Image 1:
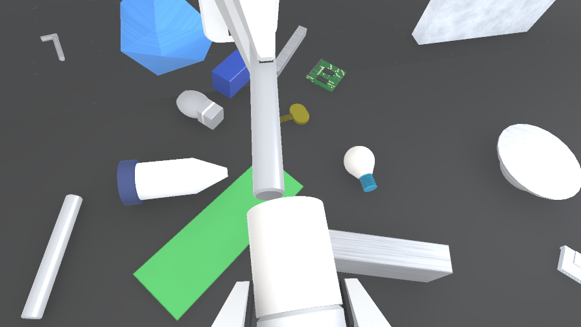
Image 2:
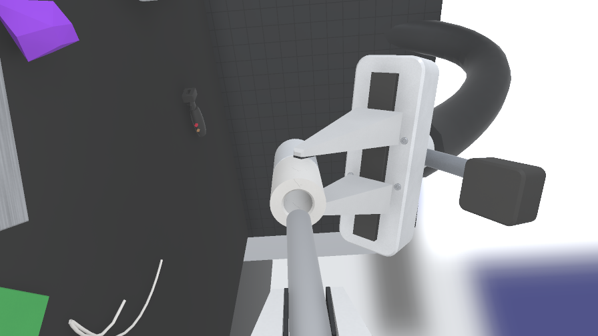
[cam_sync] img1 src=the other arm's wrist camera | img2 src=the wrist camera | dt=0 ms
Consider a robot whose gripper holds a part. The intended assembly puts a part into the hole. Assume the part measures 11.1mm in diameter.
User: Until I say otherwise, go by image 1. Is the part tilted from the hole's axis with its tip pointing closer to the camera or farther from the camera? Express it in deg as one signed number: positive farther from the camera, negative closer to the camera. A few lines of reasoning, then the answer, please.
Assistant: Tip at (269, 195)
50 mm back along its center line: (263, 81)
If it were straight, that would be at (255, 83)
The difference has a component of 0.7 px closer to the camera
At about 1.6 px/mm, that's 0.7 / 1.6 = 0.4 mm
Its rear end leans asin(0.4 / 50) = 0° that way
So: 0
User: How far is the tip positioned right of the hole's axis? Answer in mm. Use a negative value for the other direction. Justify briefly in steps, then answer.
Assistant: Tip at (269, 195), hole at (285, 210)
Gap along the axis ≈ 6.0 mm
Pushed straight in, it lands at (271, 212)
Its miss has a component of 14.3 px left
Scale that way ≈ 2.93 px/mm
Offset = 14.3 / 2.93 = 4.9 mm
So: -4.9
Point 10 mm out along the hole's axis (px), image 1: (281, 183)
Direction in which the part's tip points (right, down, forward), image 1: [0.07, 0.90, -0.43]
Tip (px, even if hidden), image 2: (298, 219)
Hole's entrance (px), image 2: (298, 204)
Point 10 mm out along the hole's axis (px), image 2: (298, 214)
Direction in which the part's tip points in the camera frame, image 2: [-0.05, -0.29, 0.96]
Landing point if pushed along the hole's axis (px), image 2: (298, 213)
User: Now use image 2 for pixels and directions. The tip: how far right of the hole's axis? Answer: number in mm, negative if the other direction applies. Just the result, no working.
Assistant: -0.3
